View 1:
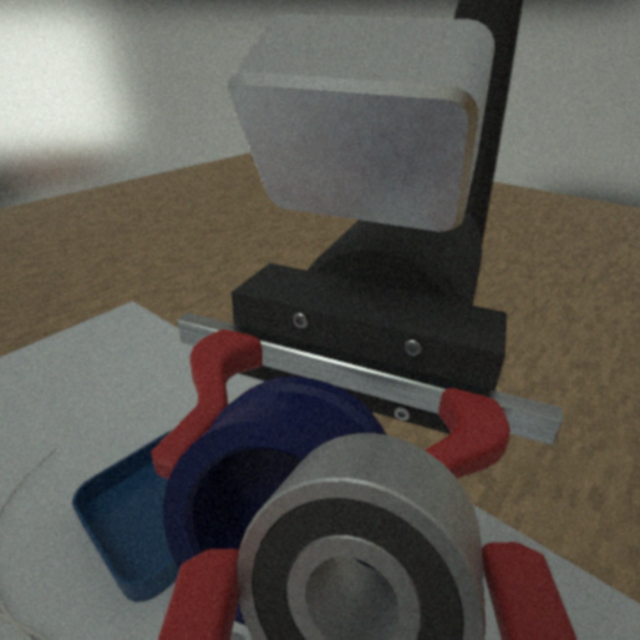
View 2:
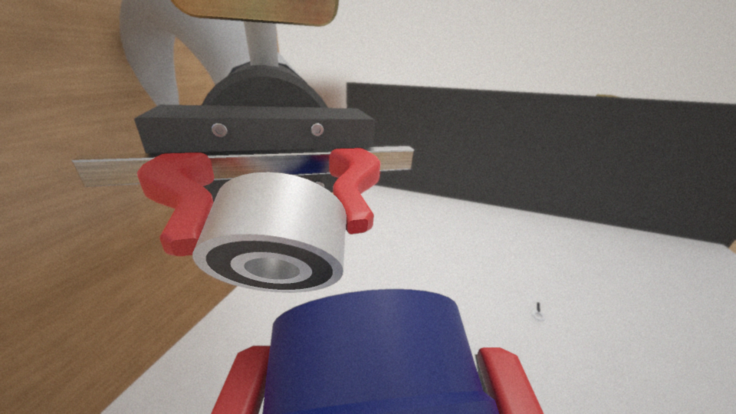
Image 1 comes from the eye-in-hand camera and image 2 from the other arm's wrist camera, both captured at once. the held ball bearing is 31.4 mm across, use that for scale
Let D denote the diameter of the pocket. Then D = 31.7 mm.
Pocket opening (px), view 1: (266, 530)
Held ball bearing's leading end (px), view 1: (375, 532)
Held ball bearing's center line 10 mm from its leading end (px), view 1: (360, 576)
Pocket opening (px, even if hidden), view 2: (367, 324)
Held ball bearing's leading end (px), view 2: (272, 269)
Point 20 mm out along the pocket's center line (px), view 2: (360, 250)
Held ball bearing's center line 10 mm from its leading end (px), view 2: (280, 230)
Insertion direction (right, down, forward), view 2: [0.10, 0.78, -0.62]
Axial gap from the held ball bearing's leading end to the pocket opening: 10.1 mm
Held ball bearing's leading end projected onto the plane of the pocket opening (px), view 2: (266, 316)
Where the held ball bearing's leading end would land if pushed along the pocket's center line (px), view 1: (382, 495)
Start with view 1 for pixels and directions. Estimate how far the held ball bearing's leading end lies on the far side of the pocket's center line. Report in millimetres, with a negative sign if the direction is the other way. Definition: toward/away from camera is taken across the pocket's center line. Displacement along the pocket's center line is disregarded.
-16.3
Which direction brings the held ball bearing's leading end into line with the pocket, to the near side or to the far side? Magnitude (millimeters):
16.3 mm to the far side
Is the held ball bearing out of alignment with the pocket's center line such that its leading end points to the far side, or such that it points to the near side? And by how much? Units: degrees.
1 degree to the far side
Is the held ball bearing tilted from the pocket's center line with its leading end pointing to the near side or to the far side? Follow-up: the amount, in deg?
1 degree to the far side
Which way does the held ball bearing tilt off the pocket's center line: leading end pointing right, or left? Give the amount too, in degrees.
6 degrees right
